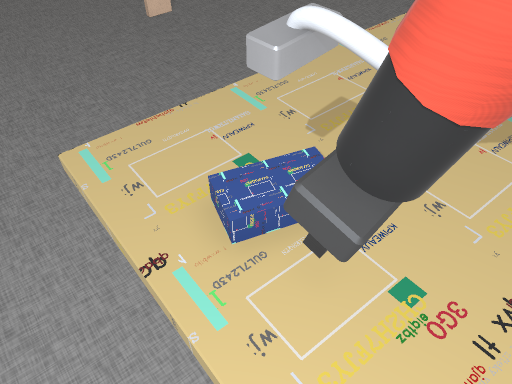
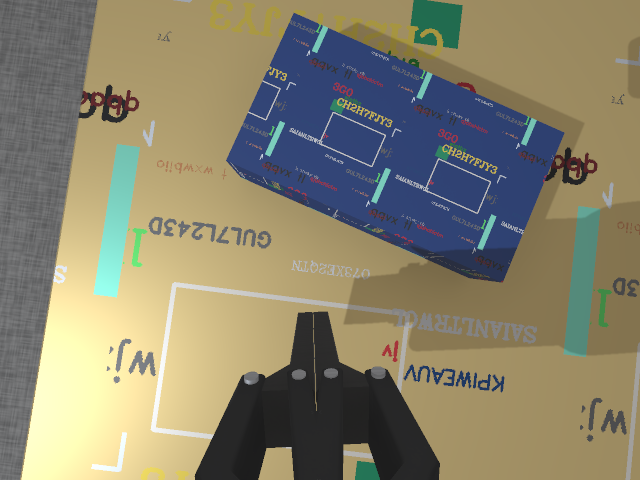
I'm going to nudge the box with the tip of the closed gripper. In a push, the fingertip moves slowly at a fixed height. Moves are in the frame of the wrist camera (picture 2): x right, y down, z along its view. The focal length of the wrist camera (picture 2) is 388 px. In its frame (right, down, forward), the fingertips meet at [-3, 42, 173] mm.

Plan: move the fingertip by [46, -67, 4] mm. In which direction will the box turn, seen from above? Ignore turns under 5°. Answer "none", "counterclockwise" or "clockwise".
counterclockwise

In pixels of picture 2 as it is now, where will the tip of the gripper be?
[414, 186]

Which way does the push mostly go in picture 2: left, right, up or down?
up
